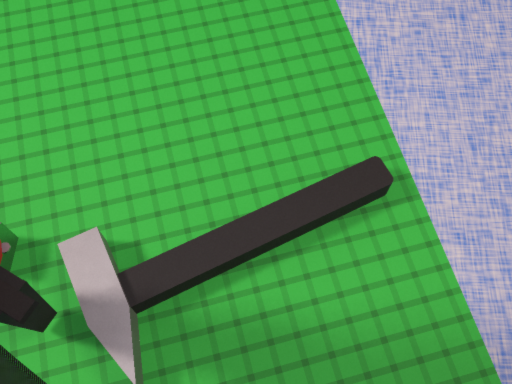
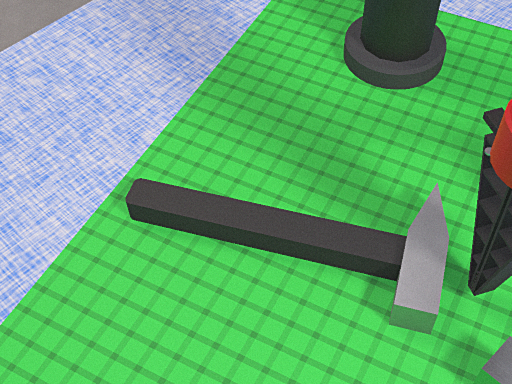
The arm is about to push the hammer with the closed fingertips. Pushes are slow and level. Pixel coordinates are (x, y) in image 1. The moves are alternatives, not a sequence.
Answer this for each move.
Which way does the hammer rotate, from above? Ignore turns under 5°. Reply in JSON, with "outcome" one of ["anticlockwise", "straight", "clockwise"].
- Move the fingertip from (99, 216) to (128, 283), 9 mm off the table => {"outcome": "straight"}
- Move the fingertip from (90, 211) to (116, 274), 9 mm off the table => {"outcome": "straight"}
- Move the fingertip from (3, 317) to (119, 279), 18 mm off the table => {"outcome": "clockwise"}
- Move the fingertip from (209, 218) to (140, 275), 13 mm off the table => {"outcome": "clockwise"}
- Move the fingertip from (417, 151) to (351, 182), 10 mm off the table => {"outcome": "straight"}
